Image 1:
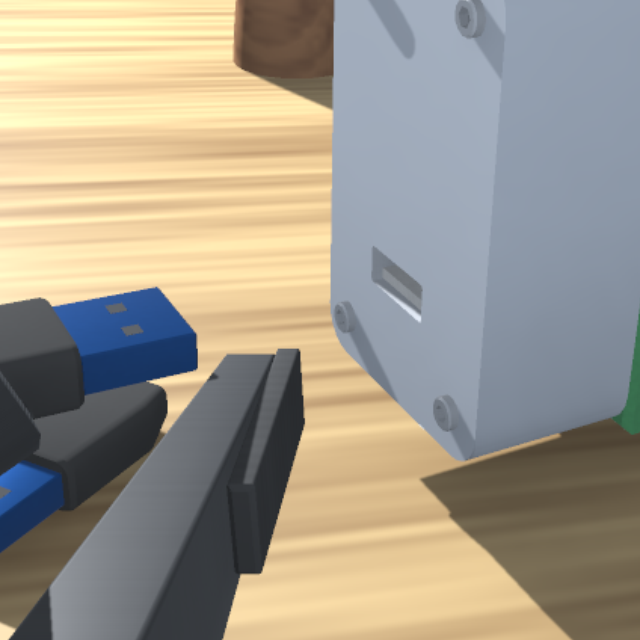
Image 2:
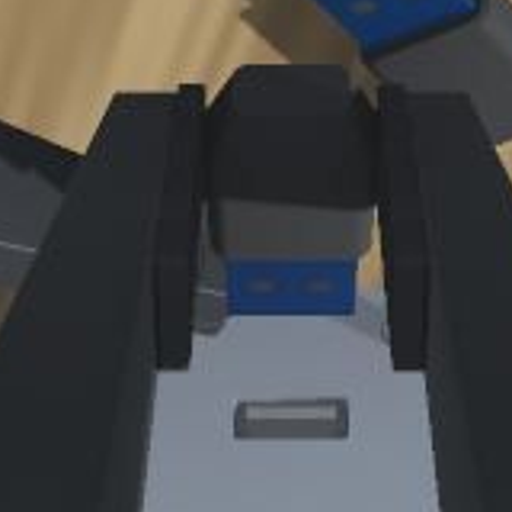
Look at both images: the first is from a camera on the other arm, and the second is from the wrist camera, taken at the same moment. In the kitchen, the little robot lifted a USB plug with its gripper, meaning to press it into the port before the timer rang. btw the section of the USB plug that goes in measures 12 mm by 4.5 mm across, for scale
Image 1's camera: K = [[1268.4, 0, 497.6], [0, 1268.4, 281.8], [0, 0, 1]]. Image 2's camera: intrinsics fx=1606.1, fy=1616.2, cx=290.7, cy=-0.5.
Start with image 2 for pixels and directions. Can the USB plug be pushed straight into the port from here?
Yes. It's lined up and straight, so guide it straight in.
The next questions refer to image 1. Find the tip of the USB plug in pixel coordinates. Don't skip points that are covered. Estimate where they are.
(178, 327)
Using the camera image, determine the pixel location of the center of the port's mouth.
(395, 283)
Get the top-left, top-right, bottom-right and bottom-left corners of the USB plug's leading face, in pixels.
(158, 285), (197, 333), (199, 370), (160, 321)
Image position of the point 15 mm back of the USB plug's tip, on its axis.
(34, 356)
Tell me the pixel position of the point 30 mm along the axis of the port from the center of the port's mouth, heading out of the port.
(145, 335)
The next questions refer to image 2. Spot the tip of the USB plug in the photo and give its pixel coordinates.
(291, 295)
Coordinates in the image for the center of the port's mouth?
(291, 417)
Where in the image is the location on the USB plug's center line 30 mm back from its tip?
(291, 108)
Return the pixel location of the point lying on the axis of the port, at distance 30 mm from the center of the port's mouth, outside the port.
(291, 274)
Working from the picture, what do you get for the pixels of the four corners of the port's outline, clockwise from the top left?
(234, 397), (347, 397), (348, 438), (233, 438)
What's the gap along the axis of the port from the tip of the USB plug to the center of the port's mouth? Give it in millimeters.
26 mm
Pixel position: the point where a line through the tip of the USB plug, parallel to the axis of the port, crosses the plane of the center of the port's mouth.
(291, 419)
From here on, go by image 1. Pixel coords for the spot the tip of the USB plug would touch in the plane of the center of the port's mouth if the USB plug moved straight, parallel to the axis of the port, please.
(396, 282)
